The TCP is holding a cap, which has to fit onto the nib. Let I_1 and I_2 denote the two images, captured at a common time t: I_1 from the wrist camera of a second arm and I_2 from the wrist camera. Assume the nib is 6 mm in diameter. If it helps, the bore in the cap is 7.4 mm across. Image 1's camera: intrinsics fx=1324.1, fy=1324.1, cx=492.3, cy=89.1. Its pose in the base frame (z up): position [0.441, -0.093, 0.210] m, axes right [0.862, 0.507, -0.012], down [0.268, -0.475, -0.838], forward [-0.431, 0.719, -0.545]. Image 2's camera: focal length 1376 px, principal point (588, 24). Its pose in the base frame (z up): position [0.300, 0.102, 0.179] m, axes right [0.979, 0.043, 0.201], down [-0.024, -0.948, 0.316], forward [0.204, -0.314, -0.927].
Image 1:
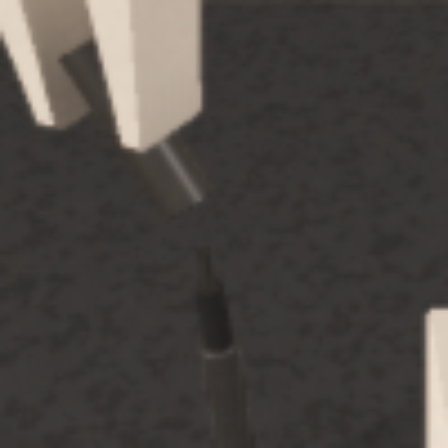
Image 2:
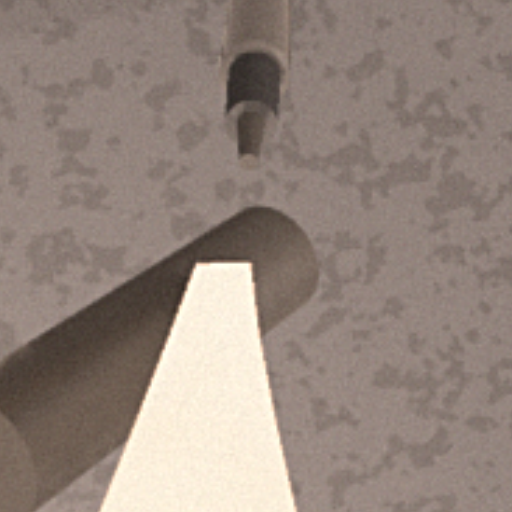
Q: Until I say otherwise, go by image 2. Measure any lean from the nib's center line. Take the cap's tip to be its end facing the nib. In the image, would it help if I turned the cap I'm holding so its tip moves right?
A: No

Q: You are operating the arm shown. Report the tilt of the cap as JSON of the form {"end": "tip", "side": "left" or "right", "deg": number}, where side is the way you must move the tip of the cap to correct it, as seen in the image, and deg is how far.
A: {"end": "tip", "side": "left", "deg": 35}

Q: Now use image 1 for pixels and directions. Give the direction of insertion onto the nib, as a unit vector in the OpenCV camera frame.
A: [0.01, 0.84, 0.55]

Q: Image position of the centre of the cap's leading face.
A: (188, 205)

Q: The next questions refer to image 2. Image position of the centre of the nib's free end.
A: (248, 162)

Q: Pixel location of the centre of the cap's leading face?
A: (272, 257)

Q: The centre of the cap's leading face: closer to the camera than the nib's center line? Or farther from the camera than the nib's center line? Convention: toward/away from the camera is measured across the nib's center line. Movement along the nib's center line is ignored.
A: farther

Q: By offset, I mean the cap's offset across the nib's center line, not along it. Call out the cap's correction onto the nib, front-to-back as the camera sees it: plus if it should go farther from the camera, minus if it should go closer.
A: -3.5 mm

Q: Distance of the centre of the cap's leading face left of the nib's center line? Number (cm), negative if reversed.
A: -0.26

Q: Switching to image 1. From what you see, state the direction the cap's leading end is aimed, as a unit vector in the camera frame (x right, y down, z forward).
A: [0.49, 0.85, 0.19]

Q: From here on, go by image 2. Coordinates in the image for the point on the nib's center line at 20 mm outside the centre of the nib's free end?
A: (241, 258)

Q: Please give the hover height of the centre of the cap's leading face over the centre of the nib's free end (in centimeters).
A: 1.32 cm

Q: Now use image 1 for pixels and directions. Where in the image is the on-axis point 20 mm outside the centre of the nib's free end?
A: (187, 160)

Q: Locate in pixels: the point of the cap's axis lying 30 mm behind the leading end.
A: (96, 63)

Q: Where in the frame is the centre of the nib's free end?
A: (202, 246)

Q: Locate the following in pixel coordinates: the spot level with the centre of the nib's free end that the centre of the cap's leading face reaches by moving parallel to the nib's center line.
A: (198, 261)

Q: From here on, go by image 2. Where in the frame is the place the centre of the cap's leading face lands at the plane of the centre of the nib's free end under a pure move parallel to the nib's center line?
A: (274, 195)

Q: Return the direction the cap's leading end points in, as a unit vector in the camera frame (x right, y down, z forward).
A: [0.39, -0.26, 0.88]

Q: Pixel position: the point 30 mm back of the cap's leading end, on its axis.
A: (24, 429)

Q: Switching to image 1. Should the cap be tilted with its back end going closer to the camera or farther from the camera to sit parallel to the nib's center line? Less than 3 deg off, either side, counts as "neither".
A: closer

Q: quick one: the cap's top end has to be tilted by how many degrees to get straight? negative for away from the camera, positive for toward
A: +27°

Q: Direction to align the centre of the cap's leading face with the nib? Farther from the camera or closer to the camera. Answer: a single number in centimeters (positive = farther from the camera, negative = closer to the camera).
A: 0.43

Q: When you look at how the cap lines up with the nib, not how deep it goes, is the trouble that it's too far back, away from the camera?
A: No
